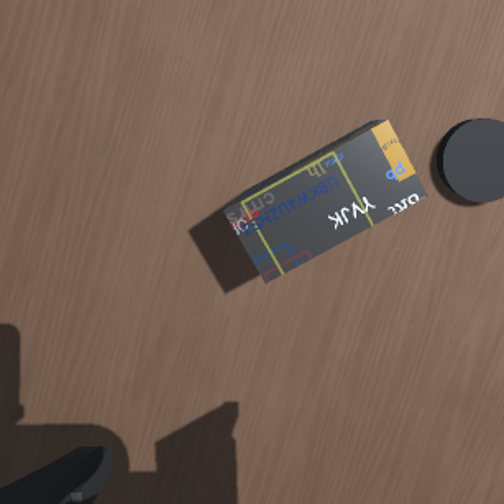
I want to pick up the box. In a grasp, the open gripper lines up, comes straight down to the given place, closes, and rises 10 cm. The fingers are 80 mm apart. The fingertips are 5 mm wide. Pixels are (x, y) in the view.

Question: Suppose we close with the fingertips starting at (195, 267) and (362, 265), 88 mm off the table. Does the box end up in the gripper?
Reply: No.
